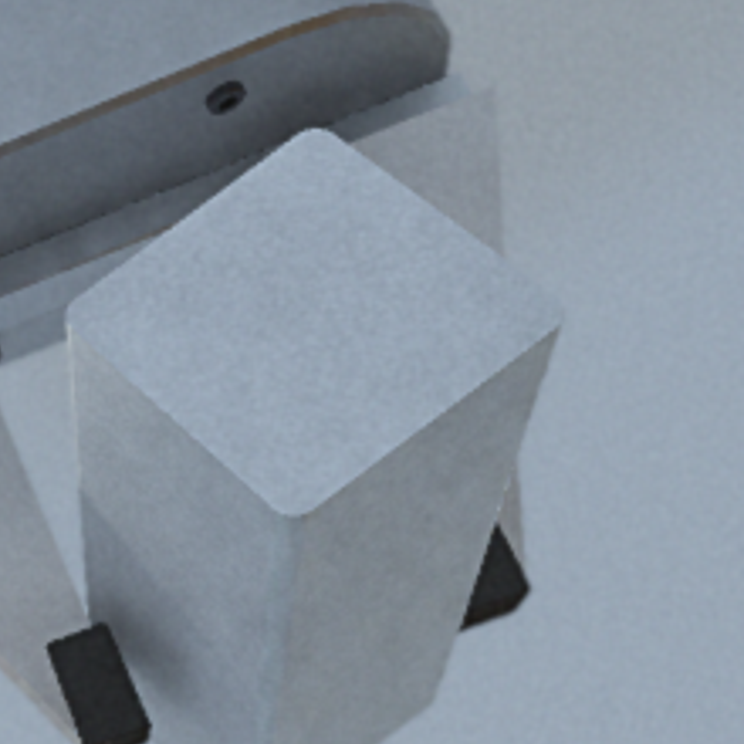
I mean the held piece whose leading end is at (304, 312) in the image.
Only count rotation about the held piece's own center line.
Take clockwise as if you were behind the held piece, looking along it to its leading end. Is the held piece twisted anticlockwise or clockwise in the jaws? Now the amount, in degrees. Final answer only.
18.4° clockwise
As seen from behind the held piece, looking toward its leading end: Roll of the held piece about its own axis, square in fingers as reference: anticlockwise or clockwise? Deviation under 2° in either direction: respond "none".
Clockwise
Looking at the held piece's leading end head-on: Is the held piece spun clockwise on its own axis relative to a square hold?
No
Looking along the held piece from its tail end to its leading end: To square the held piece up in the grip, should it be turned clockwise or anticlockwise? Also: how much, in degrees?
18.4° anticlockwise
